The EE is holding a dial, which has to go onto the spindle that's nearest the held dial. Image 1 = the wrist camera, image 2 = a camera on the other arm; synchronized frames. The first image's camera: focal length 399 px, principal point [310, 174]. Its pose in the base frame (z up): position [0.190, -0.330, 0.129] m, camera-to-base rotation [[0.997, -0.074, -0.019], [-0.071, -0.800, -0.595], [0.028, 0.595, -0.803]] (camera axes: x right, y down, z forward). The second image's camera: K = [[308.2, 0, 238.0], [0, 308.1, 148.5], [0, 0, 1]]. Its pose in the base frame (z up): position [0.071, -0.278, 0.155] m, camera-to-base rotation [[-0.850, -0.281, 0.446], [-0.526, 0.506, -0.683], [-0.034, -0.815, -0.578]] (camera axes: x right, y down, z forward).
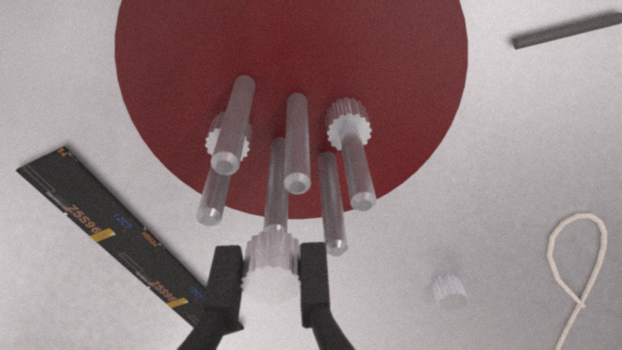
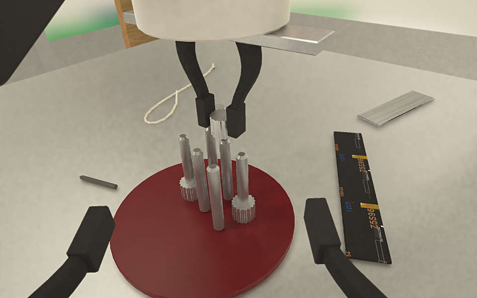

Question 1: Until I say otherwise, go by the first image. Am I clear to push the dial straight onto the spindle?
Yes. It's lined up and straight, so push it straight on.
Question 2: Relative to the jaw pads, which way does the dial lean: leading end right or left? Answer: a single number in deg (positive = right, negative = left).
0
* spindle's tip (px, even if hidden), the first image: [274, 236]
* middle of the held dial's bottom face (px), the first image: [274, 249]
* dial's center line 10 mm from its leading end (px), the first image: [272, 275]
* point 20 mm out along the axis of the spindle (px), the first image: [271, 289]
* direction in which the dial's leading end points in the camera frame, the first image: [-0.02, -0.60, 0.80]
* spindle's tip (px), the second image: [224, 139]
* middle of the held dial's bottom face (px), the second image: [223, 132]
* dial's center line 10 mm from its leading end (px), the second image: [223, 119]
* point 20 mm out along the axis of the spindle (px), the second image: [222, 113]
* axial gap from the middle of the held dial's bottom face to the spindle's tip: 5.3 mm
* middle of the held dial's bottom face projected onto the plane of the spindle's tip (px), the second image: [224, 139]
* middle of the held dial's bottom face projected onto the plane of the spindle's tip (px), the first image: [274, 236]
